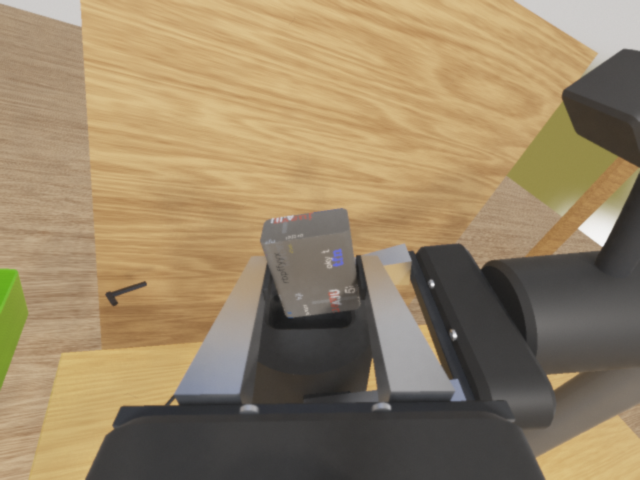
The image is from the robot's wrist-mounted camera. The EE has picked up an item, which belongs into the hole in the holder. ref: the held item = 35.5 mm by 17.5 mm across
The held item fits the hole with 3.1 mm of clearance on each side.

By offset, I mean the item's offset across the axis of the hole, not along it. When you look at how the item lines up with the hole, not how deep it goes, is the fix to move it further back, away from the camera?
Yes
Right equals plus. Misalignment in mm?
6 mm
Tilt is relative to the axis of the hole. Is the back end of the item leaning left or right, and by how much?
Left, 10°
